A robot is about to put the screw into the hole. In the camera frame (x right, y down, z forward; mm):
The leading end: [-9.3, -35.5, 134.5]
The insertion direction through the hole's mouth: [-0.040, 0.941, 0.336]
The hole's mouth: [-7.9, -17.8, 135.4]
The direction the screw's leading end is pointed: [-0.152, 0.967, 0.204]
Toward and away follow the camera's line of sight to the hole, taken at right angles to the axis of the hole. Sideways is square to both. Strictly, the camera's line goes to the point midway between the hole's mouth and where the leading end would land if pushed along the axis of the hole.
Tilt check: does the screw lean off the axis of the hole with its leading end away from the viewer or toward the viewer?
toward

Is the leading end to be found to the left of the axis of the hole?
yes

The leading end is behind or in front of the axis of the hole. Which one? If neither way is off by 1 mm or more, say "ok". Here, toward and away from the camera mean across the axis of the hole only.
behind

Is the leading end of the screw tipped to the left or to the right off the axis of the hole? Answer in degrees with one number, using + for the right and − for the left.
-7
